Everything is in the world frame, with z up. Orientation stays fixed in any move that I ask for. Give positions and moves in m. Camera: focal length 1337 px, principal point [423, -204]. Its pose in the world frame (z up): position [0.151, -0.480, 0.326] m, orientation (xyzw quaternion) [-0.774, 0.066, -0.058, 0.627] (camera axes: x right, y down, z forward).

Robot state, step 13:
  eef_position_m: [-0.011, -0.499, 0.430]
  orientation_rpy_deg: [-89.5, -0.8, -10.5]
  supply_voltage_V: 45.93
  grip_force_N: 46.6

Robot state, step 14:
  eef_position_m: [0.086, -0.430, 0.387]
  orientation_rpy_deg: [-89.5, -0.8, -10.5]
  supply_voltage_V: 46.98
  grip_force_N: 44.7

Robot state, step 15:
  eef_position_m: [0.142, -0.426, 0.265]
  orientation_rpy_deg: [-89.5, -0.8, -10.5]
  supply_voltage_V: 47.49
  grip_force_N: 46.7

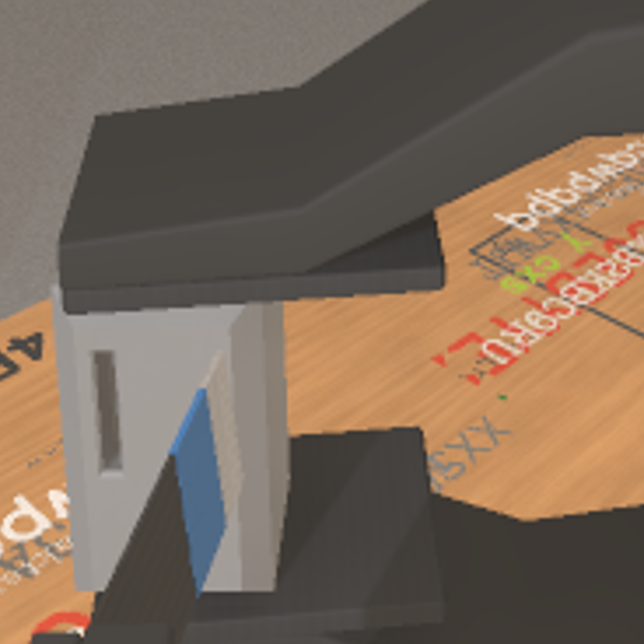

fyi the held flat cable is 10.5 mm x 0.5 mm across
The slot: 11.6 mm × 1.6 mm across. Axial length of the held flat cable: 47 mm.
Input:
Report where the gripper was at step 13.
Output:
[-0.011, -0.499, 0.430]
